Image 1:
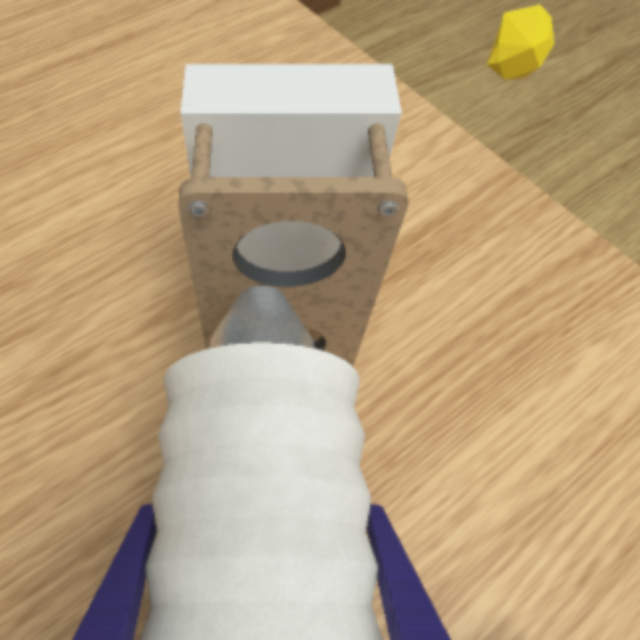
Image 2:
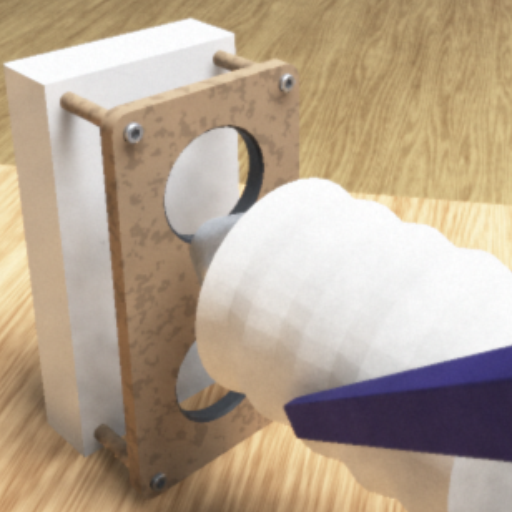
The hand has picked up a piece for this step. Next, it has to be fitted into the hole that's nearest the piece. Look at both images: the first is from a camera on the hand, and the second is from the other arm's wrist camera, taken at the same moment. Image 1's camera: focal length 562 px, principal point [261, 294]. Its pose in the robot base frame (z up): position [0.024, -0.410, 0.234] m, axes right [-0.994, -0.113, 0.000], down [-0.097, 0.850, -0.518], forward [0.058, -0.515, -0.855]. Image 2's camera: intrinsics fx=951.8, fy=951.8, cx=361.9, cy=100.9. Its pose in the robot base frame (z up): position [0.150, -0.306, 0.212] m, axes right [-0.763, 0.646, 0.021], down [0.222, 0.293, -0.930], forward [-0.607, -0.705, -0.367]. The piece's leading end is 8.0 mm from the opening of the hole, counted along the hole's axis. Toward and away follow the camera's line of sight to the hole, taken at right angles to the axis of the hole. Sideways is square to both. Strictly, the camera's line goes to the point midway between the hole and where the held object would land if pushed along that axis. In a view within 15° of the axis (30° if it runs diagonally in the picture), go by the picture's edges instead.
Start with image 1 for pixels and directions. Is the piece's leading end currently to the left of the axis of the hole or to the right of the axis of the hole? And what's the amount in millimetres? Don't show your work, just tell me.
8.7 mm left

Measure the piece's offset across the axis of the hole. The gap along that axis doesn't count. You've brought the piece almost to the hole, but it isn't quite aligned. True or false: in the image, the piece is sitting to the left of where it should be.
True
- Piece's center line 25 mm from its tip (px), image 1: [261, 371]
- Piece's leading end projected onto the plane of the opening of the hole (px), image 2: [193, 232]

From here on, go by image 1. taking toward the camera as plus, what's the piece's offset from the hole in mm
-11.2 mm

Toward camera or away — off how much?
11.2 mm away from the camera.
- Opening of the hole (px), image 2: [216, 185]
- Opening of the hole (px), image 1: [288, 257]
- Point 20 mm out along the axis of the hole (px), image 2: [264, 210]

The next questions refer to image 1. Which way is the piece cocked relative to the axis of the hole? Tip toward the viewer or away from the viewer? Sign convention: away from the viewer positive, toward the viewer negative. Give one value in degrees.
0
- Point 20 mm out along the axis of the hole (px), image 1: [290, 313]
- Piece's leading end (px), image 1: [261, 298]
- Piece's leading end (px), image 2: [211, 243]
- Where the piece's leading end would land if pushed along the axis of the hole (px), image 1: [261, 277]
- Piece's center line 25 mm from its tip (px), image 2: [273, 279]

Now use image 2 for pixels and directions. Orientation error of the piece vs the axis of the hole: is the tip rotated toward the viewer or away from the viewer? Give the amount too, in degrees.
0°
